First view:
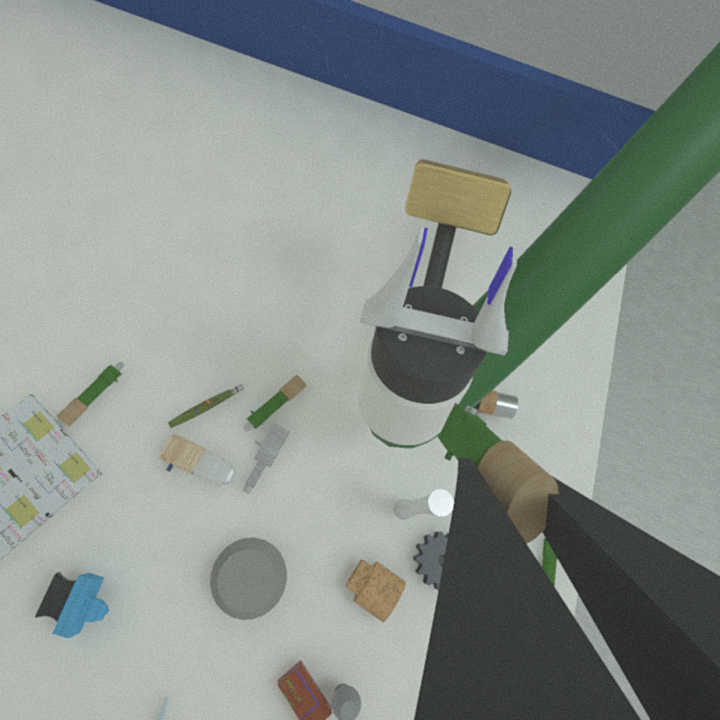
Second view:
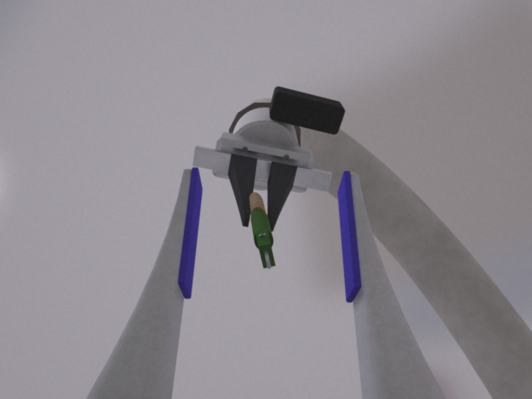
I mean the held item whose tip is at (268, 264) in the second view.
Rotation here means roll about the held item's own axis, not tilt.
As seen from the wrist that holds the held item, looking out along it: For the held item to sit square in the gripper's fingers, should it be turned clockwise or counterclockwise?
counterclockwise
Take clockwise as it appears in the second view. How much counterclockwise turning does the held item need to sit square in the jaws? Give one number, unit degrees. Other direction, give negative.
-23
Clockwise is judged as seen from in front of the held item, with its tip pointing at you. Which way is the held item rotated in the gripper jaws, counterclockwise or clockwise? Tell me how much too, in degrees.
23° counterclockwise
